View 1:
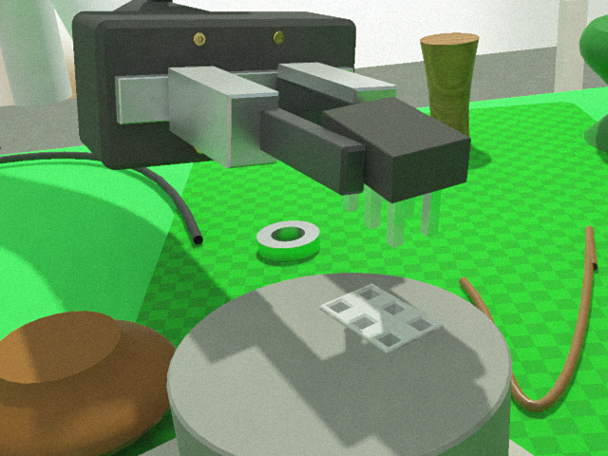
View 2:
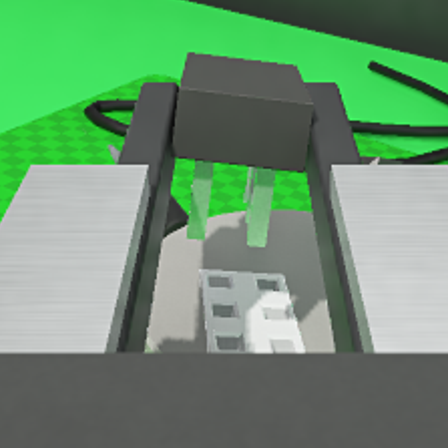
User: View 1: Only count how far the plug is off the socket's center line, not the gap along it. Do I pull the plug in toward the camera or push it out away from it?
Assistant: Pull it in toward the camera, 10.7 mm.
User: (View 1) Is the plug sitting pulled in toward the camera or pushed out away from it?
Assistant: Pushed out away from the camera, 10.7 mm.
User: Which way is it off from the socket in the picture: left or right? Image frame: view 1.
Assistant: Right
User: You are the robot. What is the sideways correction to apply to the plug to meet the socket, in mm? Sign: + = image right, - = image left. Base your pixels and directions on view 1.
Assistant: -4.1 mm
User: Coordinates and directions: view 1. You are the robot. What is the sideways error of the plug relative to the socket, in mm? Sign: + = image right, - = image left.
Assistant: +4.1 mm
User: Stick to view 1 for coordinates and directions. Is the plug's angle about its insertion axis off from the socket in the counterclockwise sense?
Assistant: No.
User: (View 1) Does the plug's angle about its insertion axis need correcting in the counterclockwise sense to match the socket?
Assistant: Yes.
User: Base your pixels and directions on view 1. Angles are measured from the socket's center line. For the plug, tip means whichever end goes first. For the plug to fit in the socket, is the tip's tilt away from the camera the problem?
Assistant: Yes
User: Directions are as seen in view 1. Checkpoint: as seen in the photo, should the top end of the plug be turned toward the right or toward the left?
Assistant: left
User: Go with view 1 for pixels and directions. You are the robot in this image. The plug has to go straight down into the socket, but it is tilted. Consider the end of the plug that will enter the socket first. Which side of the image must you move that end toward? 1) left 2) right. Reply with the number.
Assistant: 2
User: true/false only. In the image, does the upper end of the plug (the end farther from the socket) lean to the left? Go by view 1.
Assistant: false
